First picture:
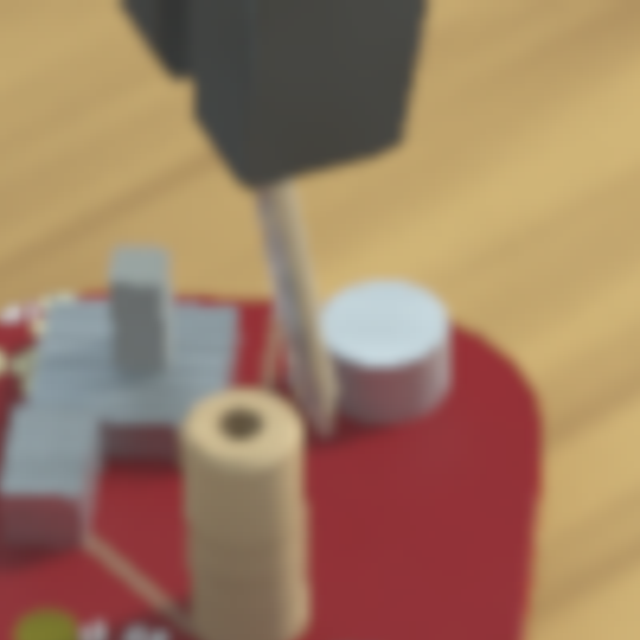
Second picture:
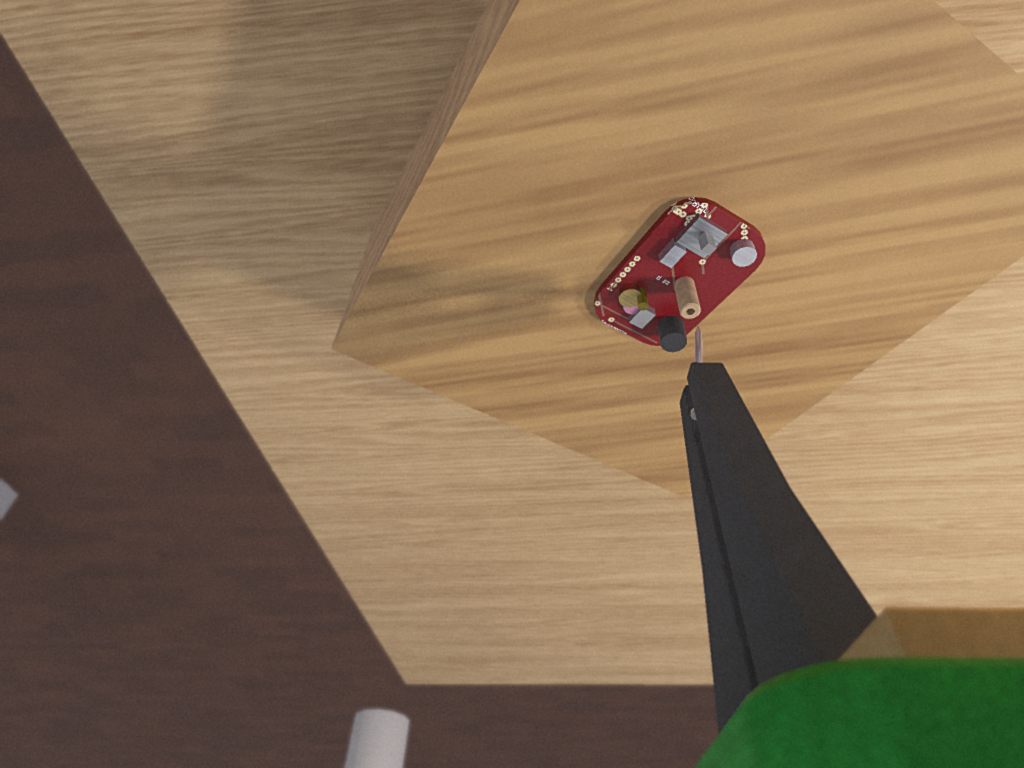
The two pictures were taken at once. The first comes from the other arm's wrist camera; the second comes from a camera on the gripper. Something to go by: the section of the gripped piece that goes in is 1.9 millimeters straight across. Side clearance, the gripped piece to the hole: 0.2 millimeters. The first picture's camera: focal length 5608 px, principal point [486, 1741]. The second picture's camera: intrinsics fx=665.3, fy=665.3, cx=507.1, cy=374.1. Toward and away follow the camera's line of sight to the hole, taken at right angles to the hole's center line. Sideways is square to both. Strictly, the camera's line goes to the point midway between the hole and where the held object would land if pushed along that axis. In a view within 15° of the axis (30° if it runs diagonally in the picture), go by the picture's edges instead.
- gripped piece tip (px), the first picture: [324, 433]
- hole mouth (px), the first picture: [240, 424]
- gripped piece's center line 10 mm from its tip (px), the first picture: [292, 277]
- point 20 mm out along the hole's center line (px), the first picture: [223, 83]
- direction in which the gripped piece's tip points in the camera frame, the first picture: [0.13, 0.52, 0.84]
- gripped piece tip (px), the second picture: [698, 326]
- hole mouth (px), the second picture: [690, 311]
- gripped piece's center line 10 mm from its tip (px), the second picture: [698, 350]
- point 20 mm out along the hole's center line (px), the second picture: [701, 361]
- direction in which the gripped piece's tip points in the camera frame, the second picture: [0.19, -0.70, 0.69]
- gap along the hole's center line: 2 mm
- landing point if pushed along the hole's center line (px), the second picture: [697, 322]
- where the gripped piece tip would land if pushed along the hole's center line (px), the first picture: [325, 457]

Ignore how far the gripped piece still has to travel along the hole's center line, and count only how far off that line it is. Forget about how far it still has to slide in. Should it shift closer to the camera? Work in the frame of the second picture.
Yes

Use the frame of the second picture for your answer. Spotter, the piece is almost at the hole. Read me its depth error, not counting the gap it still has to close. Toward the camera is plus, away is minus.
-5 mm

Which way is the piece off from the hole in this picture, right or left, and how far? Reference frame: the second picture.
Right, 1 mm

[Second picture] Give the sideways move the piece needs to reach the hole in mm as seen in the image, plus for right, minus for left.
-1 mm

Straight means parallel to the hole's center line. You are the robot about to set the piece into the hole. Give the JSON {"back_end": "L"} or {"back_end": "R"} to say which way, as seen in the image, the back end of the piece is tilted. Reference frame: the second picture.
{"back_end": "L"}

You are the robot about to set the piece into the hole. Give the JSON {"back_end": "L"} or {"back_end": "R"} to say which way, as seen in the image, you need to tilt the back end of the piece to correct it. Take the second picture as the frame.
{"back_end": "R"}

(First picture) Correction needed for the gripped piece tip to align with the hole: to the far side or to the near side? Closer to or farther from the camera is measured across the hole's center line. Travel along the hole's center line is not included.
far side

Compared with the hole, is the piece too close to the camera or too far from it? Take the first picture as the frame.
Too close
